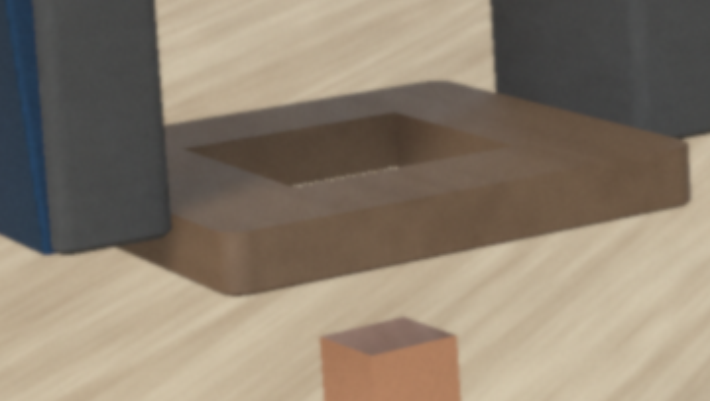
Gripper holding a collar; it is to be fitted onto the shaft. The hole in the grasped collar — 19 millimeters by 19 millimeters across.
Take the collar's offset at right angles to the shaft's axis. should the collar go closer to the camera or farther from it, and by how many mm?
closer to the camera, 3.8 mm
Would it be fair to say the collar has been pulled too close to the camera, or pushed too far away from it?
pushed
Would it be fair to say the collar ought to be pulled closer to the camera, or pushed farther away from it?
pulled
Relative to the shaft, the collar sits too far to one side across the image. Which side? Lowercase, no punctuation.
left
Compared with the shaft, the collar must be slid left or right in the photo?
Right
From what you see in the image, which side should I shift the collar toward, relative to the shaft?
The right
